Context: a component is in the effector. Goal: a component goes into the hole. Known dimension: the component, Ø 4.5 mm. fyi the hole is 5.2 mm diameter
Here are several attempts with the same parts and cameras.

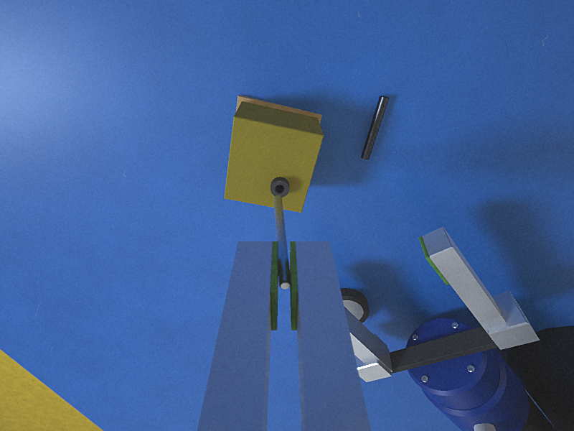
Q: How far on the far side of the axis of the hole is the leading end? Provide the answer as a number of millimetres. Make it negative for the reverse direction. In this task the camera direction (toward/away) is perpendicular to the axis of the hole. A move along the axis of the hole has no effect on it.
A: 1

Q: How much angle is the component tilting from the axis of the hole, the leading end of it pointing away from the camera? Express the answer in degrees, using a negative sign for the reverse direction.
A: -2
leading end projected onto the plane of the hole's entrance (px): (278, 190)
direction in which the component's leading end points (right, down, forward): [-0.06, -0.57, 0.82]

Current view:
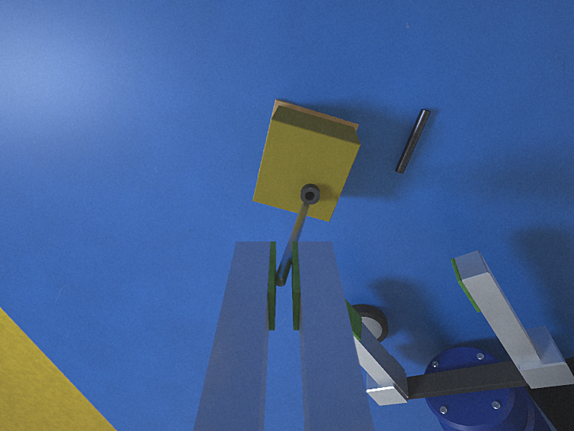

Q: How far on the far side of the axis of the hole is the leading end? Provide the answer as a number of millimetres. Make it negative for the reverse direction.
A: 3

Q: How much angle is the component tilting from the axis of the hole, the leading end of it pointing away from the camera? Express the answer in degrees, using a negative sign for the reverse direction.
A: 1
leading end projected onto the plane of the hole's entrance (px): (305, 200)
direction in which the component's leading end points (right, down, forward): [0.22, -0.49, 0.84]

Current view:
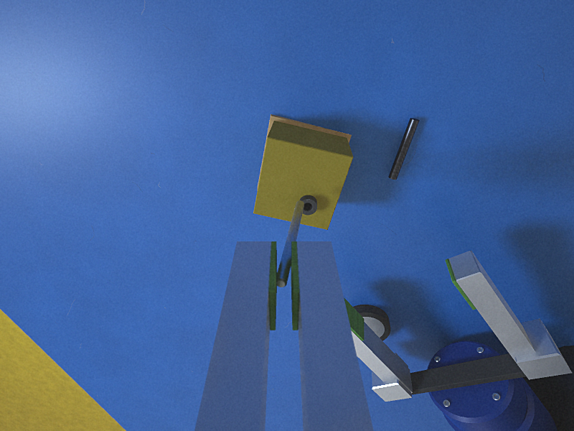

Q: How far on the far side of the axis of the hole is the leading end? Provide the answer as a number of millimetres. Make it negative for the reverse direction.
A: -7

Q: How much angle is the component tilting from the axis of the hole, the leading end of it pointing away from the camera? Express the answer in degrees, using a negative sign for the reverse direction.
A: 0
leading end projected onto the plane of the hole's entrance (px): (300, 195)
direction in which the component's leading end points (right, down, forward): [0.16, -0.51, 0.84]

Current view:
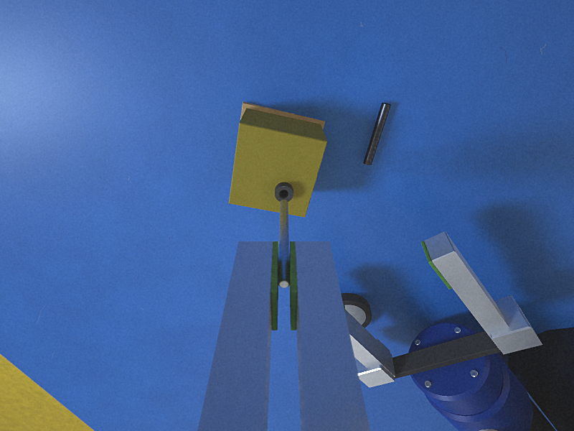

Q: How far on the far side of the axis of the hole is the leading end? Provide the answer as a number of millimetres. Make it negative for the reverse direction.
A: 0

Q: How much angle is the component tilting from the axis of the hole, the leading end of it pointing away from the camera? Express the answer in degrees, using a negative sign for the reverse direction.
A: 0
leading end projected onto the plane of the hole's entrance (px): (284, 194)
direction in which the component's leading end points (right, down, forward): [0.00, -0.52, 0.85]

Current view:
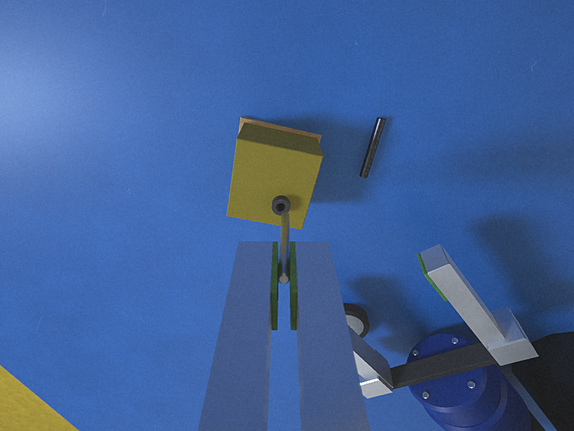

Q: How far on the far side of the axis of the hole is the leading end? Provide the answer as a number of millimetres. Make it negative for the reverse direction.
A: 0

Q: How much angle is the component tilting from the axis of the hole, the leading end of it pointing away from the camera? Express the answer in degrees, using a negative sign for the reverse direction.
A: 8
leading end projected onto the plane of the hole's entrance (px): (285, 207)
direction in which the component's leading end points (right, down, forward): [0.01, -0.38, 0.93]
